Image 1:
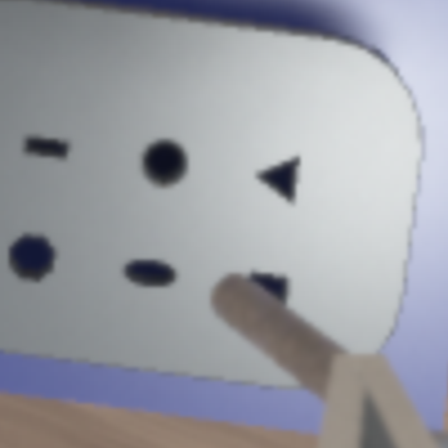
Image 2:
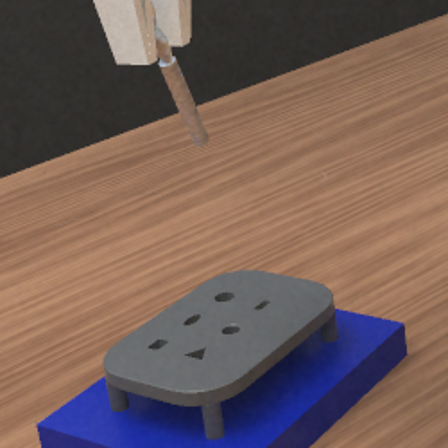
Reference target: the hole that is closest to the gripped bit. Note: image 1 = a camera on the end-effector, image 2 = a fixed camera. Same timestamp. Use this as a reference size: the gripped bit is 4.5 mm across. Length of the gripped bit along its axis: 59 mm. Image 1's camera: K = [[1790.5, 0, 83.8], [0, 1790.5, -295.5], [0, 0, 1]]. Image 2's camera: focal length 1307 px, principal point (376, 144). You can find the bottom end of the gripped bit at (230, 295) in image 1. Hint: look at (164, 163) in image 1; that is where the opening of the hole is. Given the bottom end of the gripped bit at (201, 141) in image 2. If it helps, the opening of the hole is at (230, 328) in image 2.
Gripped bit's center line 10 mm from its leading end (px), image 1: (278, 332)
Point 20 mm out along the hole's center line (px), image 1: (172, 208)
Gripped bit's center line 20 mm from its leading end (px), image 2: (175, 81)
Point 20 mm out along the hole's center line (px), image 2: (220, 263)
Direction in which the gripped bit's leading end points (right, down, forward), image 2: [0.24, 0.75, 0.61]
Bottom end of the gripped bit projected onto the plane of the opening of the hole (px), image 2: (231, 336)
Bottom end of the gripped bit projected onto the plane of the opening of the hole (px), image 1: (193, 144)
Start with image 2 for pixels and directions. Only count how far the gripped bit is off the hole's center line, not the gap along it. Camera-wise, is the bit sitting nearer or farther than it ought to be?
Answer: nearer
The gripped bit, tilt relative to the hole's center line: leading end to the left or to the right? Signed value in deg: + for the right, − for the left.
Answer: +12
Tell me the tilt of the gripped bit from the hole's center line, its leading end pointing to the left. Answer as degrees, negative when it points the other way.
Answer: -12
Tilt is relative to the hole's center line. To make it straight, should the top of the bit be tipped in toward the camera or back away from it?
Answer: It should be tipped 16 degrees back away from the camera.
